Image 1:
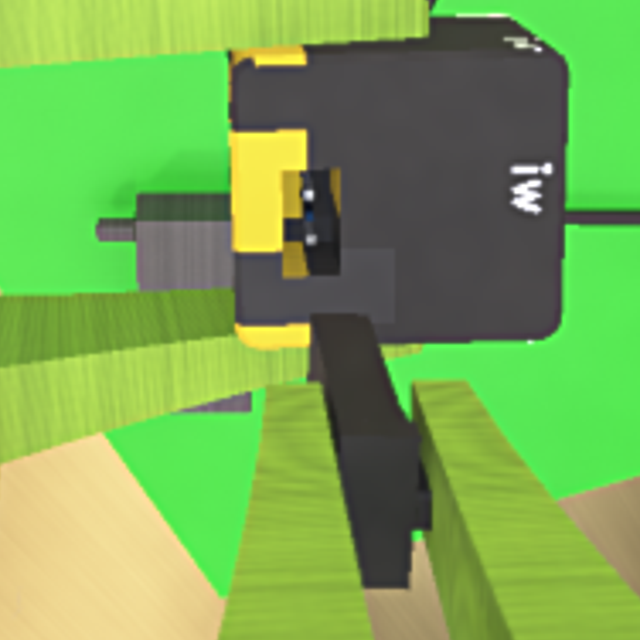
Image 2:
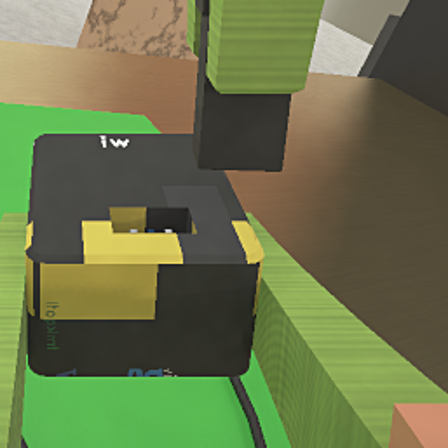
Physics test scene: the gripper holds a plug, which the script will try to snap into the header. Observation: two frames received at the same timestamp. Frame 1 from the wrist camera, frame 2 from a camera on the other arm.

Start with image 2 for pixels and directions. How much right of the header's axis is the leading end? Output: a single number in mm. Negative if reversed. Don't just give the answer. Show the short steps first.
Leading end at (235, 161), header at (151, 219)
Gap along the axis ≈ 6.8 mm
Pushed straight in, it lands at (229, 213)
Its miss has a component of 77.6 px right
Scale that way ≈ 8.98 px/mm
Offset = 77.6 / 8.98 = 8.6 mm
Final answer: +8.6

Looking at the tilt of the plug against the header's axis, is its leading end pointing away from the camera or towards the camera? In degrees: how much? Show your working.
Leading end at (235, 161)
10 mm back along its center line: (243, 79)
If it were straight, that would be at (243, 79)
The difference has a component of 0.8 px away from the camera
At about 3.56 px/mm, that's 0.8 / 3.56 = 0.2 mm
Its tail end leans asin(0.2 / 10) = 1° that way, so its leading end points towards the camera
Final answer: 1° towards

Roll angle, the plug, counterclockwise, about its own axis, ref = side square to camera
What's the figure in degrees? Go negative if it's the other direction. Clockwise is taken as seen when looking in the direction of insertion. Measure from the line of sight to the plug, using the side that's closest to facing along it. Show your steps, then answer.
Across its leading end, its midline runs from (194, 160) to (276, 162)
Square to the camera, that would run from (194, 155) to (277, 168)
So it's rolled about 14° counterclockwise
Final answer: +14

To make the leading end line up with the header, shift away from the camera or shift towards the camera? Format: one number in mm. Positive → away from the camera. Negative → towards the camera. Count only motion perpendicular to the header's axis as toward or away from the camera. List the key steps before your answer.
Image 2: leading end at (235, 161), header at (151, 219)
Image 1: leading end at (335, 365), header at (311, 223)
Let g be the gap along the axis, d the offset away from image 2's camera, and s the offset to the right in image 2
s ≈ 8.6 mm
In image 2 it looks 7.2 mm out along the axis: 0.81 g + 0.58 d - 0.04 s = 7.2
In image 1 it looks -0.6 mm across the axis (right is positive): 0.9 d - 0.44 s = -0.6
Solving: g = 6.8 mm, d = 3.5 mm
Final answer: -3.5

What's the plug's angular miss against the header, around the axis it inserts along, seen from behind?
4 degrees clockwise
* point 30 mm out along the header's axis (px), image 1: (353, 406)
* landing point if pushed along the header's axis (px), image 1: (327, 327)

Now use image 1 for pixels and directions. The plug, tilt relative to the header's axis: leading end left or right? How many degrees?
1° left
